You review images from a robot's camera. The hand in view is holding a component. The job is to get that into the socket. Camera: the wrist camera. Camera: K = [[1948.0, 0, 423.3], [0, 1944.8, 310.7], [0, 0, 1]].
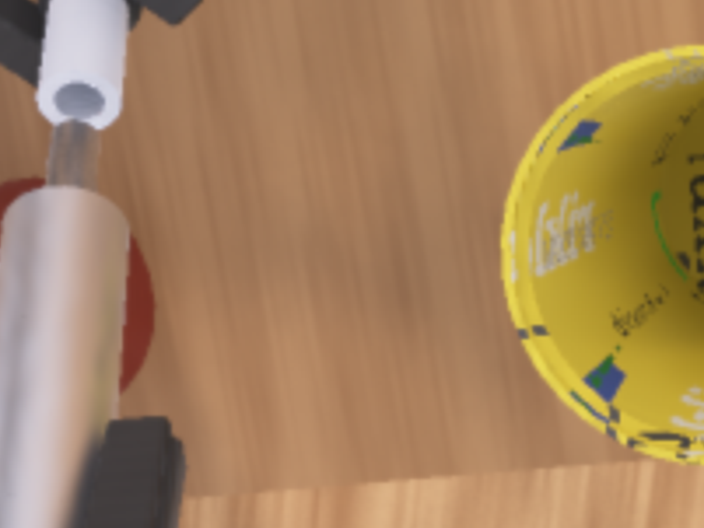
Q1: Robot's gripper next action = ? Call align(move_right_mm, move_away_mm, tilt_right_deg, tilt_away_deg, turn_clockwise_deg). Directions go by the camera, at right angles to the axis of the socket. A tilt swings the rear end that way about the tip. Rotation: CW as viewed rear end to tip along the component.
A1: align(0.0, 0.1, 0, 0, 0)
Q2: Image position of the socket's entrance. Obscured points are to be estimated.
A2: (79, 101)
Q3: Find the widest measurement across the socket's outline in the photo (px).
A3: 51
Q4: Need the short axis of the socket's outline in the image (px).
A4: 37
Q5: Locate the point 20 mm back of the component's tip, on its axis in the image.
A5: (61, 276)
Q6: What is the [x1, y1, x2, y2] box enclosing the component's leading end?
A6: [51, 118, 100, 153]
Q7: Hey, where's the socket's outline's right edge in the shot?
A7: (104, 104)
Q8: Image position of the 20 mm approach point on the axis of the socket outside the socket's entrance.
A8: (64, 236)
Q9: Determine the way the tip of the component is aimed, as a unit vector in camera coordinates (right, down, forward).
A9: [-0.05, -0.75, 0.66]
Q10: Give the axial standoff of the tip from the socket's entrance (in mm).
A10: 5.4
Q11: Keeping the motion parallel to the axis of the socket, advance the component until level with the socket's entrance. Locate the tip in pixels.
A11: (79, 101)
